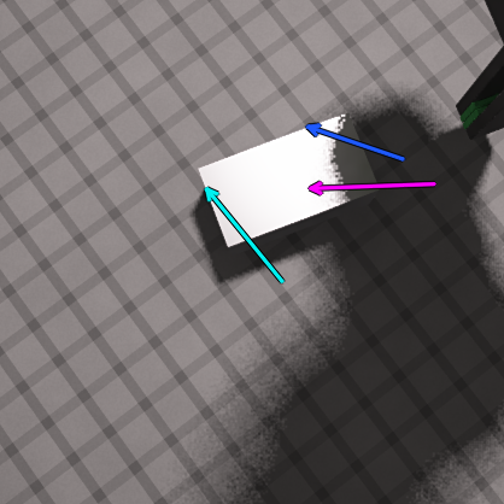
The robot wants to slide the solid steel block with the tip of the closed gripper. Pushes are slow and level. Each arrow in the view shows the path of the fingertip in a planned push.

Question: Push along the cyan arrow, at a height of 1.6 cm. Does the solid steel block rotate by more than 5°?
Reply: Yes
